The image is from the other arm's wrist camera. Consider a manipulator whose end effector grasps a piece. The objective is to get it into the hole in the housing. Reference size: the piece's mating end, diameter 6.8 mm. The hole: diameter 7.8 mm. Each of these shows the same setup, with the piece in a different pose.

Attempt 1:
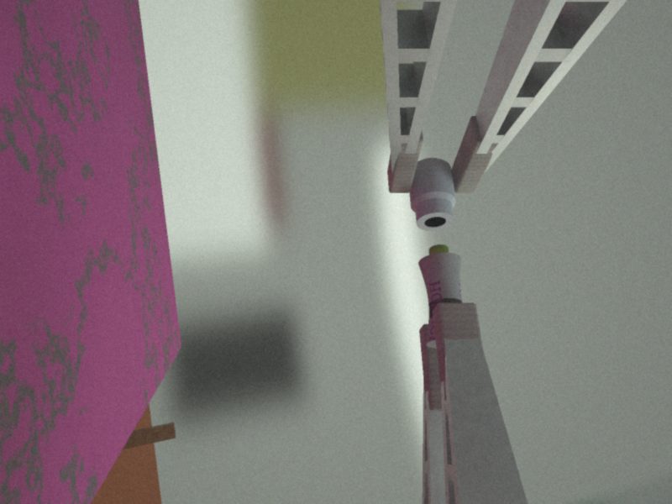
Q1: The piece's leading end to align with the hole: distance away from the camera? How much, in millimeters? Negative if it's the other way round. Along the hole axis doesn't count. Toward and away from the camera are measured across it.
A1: 0

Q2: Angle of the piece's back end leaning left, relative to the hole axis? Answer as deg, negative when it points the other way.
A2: 0

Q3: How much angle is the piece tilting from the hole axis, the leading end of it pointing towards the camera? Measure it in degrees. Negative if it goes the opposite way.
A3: 0

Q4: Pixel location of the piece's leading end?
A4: (438, 248)

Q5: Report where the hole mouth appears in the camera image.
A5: (435, 222)

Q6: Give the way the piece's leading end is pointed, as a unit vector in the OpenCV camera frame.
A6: [0.00, -0.90, 0.44]

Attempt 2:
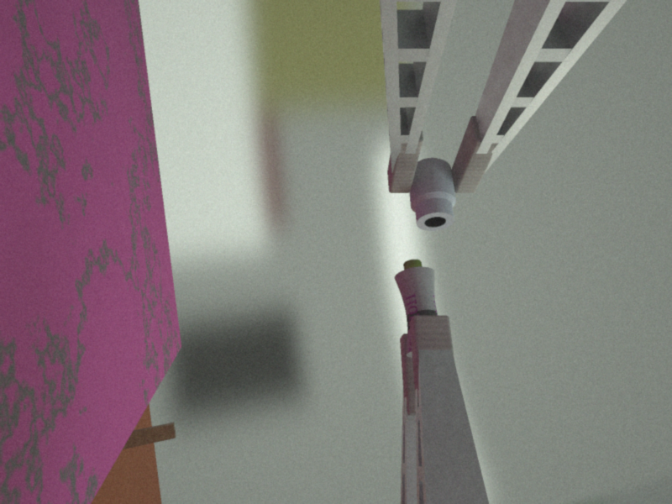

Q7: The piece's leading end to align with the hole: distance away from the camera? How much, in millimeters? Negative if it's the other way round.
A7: -8

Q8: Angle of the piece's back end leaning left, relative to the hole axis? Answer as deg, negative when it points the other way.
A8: -5

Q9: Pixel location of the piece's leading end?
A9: (412, 262)

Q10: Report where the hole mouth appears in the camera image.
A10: (435, 222)

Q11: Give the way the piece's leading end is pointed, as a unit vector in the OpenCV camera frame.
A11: [-0.08, -0.89, 0.45]

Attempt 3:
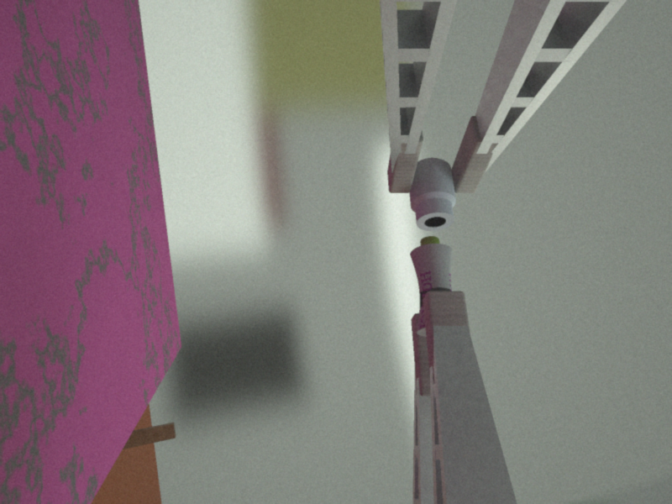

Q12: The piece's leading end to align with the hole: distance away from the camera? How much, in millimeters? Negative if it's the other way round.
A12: -2

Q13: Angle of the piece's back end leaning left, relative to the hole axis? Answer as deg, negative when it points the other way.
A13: 0

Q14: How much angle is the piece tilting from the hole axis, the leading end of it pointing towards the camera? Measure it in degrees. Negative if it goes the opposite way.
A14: 0

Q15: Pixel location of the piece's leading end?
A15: (429, 240)

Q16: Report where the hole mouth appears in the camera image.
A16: (435, 222)

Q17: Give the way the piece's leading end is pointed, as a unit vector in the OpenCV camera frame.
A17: [0.00, -0.90, 0.44]
